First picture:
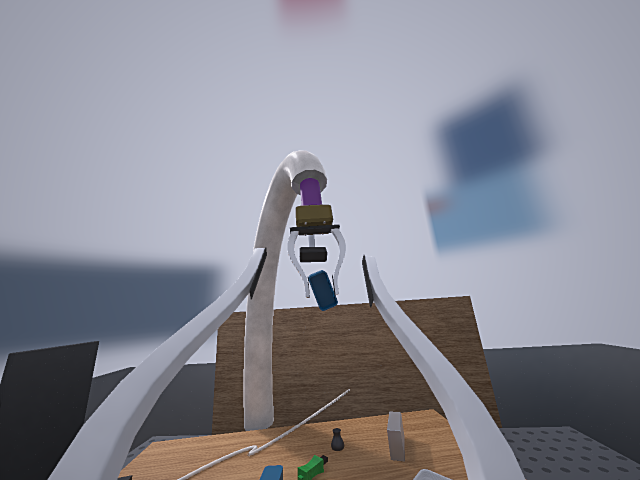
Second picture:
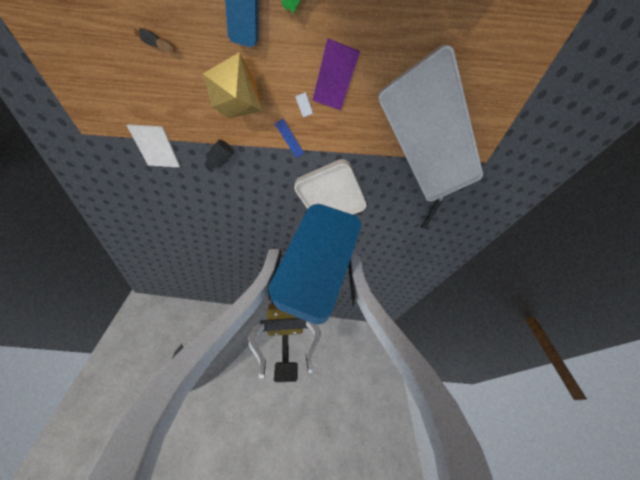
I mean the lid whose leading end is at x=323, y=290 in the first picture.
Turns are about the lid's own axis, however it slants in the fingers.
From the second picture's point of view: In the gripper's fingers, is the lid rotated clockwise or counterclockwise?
clockwise
